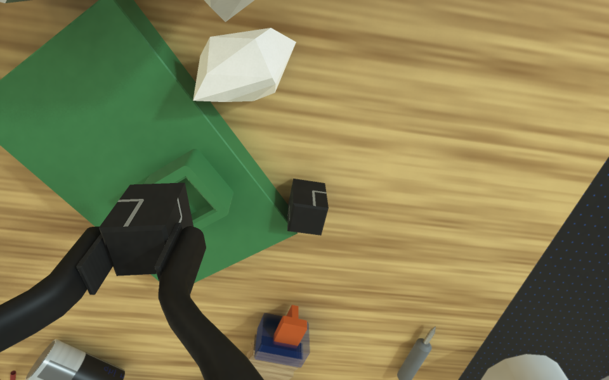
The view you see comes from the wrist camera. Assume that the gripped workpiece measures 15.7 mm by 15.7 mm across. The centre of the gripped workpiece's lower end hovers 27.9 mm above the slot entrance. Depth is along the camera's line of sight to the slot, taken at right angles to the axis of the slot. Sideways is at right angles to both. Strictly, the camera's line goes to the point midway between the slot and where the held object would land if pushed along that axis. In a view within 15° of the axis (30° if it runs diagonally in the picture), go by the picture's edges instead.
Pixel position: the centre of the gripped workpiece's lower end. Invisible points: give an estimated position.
[163, 204]

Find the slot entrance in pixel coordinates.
[182, 204]

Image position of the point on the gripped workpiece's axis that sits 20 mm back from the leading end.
[142, 246]

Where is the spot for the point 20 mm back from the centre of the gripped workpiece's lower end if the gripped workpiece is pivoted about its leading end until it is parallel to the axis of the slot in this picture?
[139, 248]

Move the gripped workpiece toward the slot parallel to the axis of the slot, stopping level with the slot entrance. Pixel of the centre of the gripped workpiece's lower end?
[187, 162]

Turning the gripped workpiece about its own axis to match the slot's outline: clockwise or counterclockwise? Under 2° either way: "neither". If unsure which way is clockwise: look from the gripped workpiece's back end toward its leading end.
counterclockwise

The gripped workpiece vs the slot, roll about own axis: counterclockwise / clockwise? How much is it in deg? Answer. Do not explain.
clockwise, 30.5°

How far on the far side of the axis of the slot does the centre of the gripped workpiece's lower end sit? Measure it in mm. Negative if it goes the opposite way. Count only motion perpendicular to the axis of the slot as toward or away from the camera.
-19.0

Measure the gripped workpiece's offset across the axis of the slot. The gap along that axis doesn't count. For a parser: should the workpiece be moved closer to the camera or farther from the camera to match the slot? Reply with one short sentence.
It should be moved farther from the camera.

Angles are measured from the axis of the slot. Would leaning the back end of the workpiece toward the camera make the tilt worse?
Yes

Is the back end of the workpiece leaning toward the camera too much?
Yes

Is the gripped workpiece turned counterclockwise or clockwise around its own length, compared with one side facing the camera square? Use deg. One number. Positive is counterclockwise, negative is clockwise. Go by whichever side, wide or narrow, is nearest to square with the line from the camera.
32.1

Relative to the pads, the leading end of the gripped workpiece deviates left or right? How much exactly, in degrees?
left, 4.1°
